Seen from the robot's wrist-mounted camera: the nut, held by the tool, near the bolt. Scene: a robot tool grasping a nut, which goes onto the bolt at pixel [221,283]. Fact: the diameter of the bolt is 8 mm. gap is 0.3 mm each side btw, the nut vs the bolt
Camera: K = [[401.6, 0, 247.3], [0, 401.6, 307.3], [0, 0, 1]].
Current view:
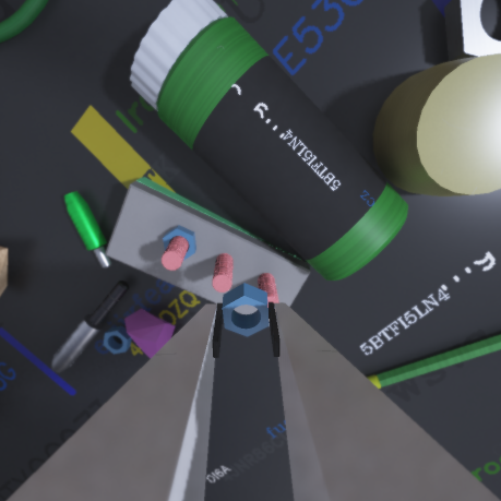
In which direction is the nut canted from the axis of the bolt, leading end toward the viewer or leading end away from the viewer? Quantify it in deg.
11° toward
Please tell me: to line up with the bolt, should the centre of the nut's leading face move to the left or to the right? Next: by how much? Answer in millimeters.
8.4 mm left
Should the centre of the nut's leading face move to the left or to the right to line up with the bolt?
left
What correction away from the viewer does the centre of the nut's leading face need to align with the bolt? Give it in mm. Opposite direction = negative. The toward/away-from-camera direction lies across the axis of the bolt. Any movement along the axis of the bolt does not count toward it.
9.5
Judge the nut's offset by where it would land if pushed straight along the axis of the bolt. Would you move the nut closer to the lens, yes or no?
No
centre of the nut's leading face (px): (245, 303)
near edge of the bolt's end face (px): (222, 274)
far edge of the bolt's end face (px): (221, 292)
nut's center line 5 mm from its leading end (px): (245, 313)
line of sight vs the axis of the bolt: 22°
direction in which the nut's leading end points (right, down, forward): [-0.01, -0.59, 0.81]
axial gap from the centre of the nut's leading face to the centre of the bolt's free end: 37.5 mm
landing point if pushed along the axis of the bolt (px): (245, 261)
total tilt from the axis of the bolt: 11°
